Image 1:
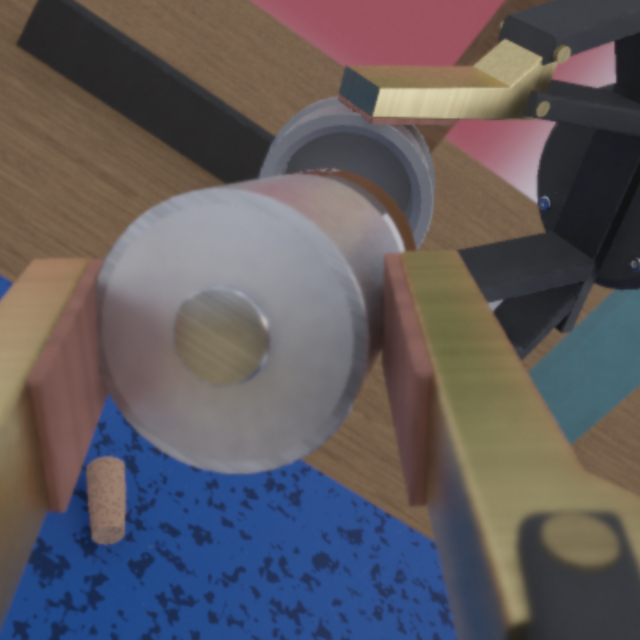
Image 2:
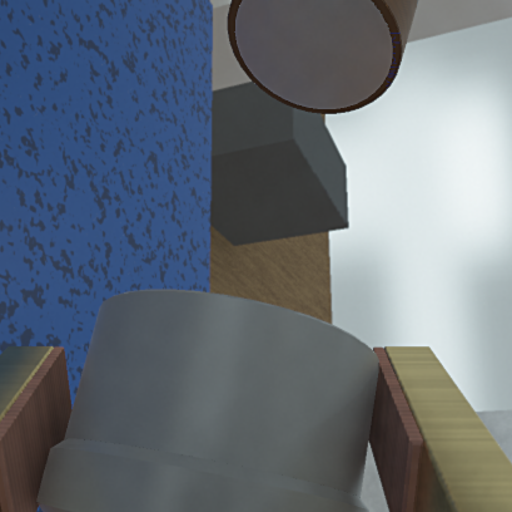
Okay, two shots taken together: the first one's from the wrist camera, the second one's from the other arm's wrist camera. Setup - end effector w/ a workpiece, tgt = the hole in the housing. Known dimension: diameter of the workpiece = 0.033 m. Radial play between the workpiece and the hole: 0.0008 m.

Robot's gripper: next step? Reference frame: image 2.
Tilt the workpiece's tail end 6.6° to the left and 8.3° toward the viewer, pivoting on its tip. Shift the workpiece 2.2 mm to the left. Then push it straight in.
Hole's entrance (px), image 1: (343, 202)
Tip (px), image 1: (326, 258)
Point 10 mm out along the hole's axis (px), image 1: (341, 211)
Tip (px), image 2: (311, 47)
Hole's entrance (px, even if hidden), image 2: (239, 341)
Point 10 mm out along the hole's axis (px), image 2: (251, 283)
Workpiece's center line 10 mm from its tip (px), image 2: (325, 10)
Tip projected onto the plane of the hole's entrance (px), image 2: (252, 345)
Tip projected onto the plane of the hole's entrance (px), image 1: (343, 193)
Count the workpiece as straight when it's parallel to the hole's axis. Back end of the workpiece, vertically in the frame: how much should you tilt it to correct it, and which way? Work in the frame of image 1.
7.9°, down
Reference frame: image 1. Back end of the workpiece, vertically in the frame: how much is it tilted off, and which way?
7.9°, up
